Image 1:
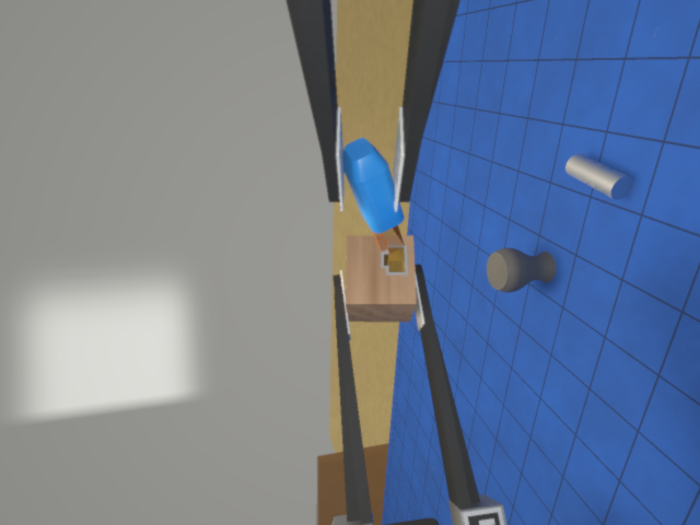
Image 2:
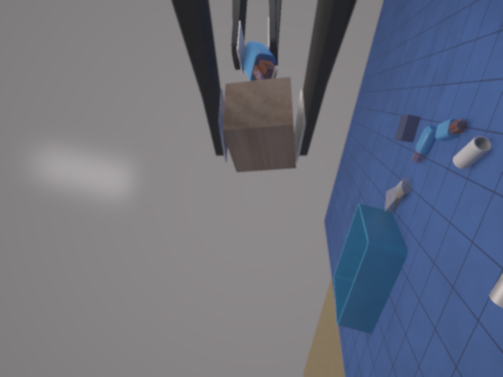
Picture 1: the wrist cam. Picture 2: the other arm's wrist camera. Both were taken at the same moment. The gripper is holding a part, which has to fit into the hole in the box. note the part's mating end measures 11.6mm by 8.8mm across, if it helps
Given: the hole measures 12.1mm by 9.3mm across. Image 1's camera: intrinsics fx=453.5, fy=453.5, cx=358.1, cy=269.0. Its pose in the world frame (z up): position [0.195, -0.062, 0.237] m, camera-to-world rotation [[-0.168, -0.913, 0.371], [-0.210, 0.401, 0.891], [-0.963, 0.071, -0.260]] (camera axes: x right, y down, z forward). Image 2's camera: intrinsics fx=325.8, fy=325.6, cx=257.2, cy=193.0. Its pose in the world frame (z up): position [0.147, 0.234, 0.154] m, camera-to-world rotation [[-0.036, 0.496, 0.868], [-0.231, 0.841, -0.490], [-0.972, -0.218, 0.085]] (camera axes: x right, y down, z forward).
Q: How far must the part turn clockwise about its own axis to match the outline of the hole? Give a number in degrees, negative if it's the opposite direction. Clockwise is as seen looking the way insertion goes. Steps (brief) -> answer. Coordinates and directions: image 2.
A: Across its leading end, its midline runs from (266, 90) to (272, 69)
Matched to the hole, that would run from (271, 90) to (268, 69)
So it's rolled about 25° counterclockwise
=> 25
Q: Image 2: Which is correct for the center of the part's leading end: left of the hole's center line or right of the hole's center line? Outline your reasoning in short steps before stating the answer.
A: Leading end at (269, 80), hole at (277, 110)
Gap along the axis ≈ 21.4 mm
Pushed straight in, it lands at (270, 109)
Its miss has a component of 7.0 px left
Scale that way ≈ 1.95 px/mm
Offset = 7.0 / 1.95 = 3.6 mm
=> Left
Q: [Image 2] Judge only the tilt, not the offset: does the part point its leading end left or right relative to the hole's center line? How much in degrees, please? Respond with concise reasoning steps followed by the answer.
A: Leading end at (269, 80)
30 mm back along its center line: (257, 62)
If it were straight, that would be at (269, 44)
The difference has a component of 12.8 px left
At about 1.66 px/mm, that's 12.8 / 1.66 = 7.7 mm
Its back end leans asin(7.7 / 30) = 15° that way, so its leading end points right
=> Right, 15°
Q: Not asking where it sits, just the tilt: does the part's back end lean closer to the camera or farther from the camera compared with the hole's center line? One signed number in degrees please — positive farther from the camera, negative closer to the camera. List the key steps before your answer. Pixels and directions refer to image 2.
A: Leading end at (269, 80)
30 mm back along its center line: (257, 62)
If it were straight, that would be at (269, 44)
The difference has a component of 13.7 px farther from the camera
At about 1.44 px/mm, that's 13.7 / 1.44 = 9.5 mm
Its back end leans asin(9.5 / 30) = 18° that way, so its leading end points closer to the camera
=> 18
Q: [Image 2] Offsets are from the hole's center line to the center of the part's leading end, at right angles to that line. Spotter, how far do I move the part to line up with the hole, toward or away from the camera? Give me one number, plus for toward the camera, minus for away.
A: -1.0 mm
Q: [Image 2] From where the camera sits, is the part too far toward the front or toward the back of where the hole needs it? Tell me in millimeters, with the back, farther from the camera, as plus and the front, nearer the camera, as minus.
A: -1.0 mm
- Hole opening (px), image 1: (396, 259)
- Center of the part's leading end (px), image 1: (391, 241)
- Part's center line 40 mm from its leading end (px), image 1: (363, 163)
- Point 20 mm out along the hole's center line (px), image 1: (400, 240)
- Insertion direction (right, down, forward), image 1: [0.01, 0.38, 0.93]
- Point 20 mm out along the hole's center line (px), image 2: (276, 83)
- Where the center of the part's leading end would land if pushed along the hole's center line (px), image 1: (388, 262)
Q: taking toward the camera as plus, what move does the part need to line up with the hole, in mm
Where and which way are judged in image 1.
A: -1.8 mm
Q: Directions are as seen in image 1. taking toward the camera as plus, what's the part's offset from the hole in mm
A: +1.8 mm
